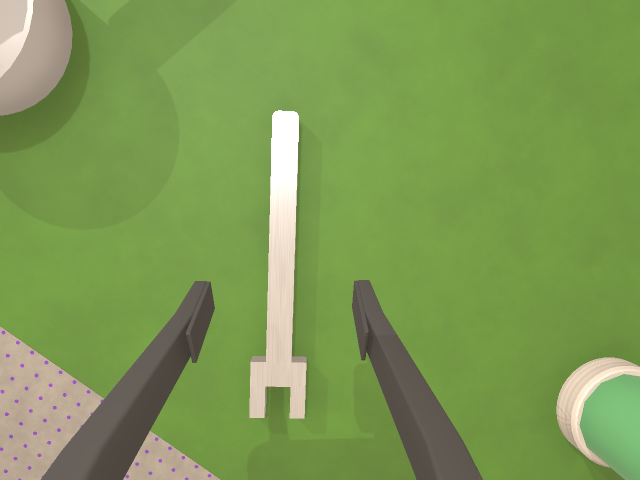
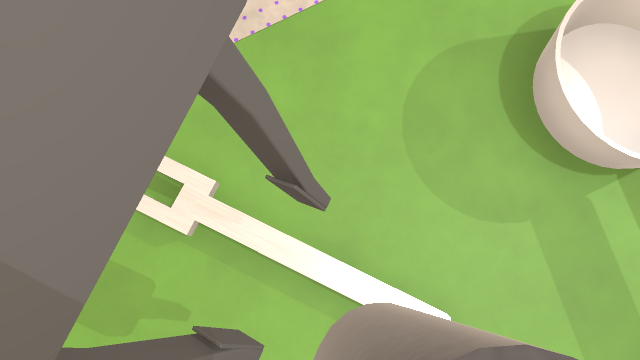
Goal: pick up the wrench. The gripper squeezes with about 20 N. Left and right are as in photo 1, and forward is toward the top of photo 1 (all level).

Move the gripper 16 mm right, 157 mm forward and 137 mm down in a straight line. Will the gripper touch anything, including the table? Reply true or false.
true
